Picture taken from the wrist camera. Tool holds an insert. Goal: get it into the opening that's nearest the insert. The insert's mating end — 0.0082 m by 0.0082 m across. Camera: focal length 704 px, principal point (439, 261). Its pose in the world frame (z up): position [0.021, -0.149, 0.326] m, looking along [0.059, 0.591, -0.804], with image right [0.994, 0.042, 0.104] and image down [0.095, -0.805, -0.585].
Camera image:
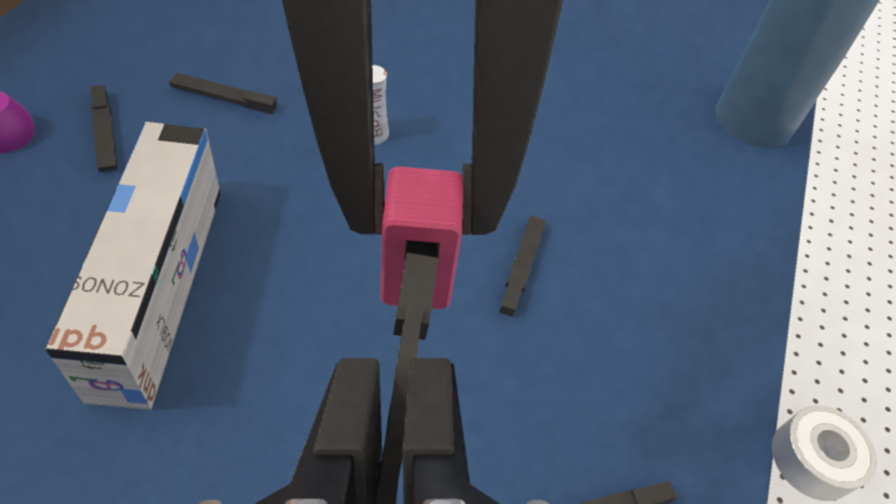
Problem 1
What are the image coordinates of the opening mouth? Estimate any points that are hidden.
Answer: (421, 251)
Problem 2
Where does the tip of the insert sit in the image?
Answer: (420, 263)
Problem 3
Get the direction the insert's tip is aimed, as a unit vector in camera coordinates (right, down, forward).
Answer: [0.10, -0.80, 0.59]
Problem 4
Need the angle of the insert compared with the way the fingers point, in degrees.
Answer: 34
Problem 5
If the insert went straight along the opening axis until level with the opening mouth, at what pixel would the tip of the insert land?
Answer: (421, 251)
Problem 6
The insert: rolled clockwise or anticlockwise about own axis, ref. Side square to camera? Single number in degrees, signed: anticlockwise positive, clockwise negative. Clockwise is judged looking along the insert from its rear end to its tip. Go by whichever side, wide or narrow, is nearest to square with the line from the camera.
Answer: -2
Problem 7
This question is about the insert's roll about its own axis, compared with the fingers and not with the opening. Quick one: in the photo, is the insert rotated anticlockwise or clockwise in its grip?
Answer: It's rotated clockwise in its grip.
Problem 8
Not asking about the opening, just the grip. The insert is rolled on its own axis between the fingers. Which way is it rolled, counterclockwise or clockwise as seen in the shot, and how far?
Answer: Clockwise, 9°
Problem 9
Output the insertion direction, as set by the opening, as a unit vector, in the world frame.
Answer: [0.00, 1.00, 0.00]
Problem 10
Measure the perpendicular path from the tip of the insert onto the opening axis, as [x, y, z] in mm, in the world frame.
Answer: [0.1, 0.0, -0.1]
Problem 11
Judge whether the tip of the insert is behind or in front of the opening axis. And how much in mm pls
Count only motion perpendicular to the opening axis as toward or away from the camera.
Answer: 0 mm
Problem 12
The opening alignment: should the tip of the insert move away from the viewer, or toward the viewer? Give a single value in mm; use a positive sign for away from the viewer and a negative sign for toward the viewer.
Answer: 0
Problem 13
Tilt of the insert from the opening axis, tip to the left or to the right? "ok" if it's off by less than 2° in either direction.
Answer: Right
